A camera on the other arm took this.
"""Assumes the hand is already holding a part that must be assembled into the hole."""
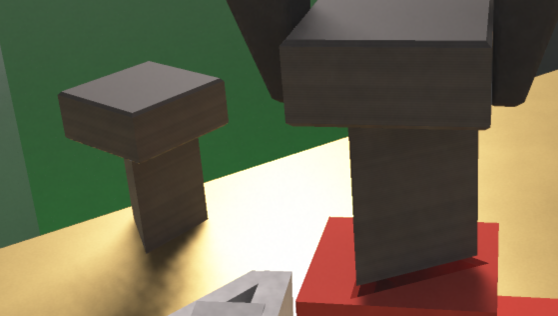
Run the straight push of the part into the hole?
Yes. It's lined up and straight, so push it straight in.
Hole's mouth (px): [404, 259]
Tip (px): [403, 252]
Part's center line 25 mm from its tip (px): [400, 145]
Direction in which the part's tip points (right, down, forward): [0.04, 0.93, 0.37]
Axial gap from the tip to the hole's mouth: 1.8 mm
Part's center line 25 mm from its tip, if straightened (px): [400, 145]
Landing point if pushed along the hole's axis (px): [403, 259]
